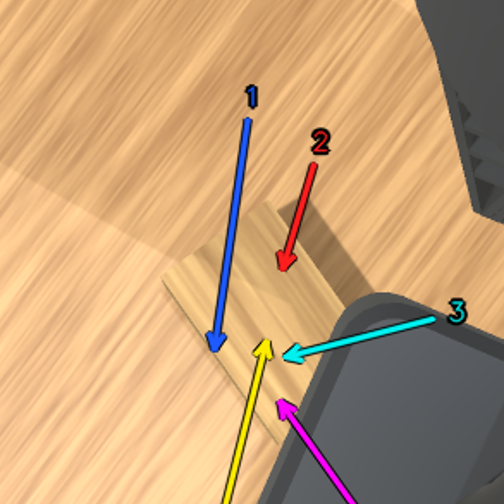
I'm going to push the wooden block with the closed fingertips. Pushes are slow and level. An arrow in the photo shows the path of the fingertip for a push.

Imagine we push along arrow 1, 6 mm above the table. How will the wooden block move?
It slides, and turns counterclockwise by about 30° (seen from above).
